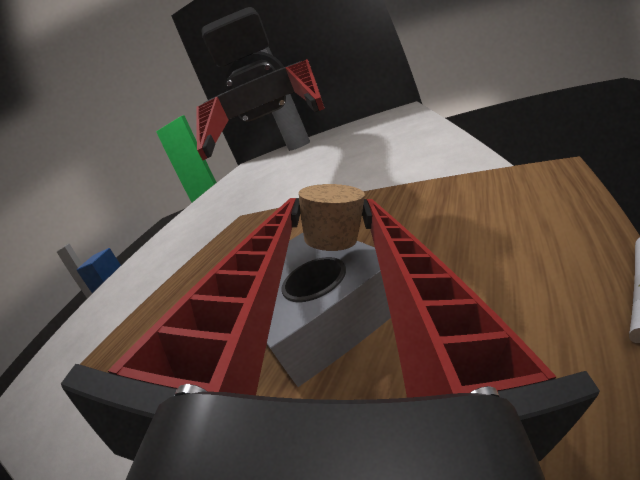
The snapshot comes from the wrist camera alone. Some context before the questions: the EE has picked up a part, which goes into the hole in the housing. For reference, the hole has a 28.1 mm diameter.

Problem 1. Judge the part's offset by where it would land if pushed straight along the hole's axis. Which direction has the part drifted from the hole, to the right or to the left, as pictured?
It has drifted to the right.

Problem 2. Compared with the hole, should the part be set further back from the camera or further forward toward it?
Further forward

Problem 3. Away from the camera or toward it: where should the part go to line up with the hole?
Toward it

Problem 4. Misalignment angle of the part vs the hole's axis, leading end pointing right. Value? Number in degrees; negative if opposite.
-22

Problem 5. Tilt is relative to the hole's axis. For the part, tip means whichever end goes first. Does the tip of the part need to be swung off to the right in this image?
Yes.
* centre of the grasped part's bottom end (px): (330, 239)
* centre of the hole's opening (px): (312, 276)
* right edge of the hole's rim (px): (339, 264)
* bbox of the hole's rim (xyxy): [285, 259, 340, 296]
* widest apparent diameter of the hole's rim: 60 px
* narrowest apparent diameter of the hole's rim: 30 px
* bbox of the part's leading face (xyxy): [304, 228, 356, 250]
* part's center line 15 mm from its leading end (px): (331, 209)
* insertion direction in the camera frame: [0.37, 0.84, 0.38]

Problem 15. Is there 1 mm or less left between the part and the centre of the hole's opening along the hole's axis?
no
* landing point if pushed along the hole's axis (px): (338, 257)
